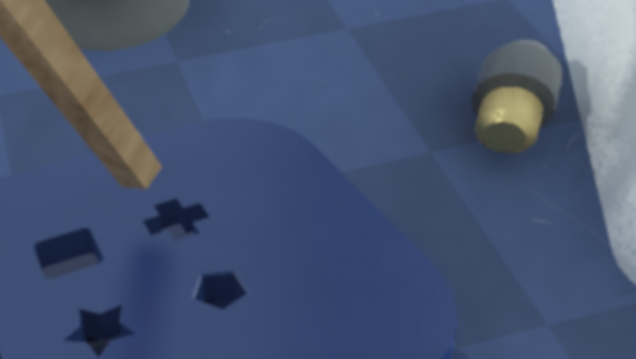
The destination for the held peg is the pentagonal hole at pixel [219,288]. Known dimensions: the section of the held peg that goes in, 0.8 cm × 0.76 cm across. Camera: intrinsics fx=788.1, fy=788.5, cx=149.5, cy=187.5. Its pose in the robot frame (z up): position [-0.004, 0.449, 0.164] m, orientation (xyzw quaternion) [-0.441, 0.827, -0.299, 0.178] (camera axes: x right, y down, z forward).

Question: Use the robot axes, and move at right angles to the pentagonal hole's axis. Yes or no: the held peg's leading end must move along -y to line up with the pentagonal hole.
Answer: No

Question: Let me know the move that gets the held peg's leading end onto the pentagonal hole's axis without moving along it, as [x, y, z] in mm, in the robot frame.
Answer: [-23.3, 0.9, 5.5]

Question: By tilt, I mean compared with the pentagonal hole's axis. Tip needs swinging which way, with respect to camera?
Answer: Toward the camera.

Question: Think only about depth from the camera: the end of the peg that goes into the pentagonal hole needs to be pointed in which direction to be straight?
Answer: Toward the camera

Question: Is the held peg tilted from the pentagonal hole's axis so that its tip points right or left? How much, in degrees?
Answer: Right, 17°

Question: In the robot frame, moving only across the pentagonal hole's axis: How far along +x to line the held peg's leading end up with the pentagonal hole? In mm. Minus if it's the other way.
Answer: -23.3

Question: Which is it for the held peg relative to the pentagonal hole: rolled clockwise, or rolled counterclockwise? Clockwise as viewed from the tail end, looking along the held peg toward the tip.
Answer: Counterclockwise

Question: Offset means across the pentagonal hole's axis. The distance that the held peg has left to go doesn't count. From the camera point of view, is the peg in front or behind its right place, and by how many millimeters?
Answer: Behind, 21.4 mm

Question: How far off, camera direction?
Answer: 21.4 mm too far from the camera.

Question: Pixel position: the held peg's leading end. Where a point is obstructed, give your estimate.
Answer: (139, 171)

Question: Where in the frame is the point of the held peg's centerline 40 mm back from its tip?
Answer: (24, 18)

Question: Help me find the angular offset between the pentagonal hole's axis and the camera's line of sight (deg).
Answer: 46°

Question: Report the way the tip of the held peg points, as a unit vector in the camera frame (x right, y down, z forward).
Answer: [0.38, 0.50, 0.78]

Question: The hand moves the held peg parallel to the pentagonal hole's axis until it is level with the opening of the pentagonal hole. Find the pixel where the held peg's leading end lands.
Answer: (146, 213)
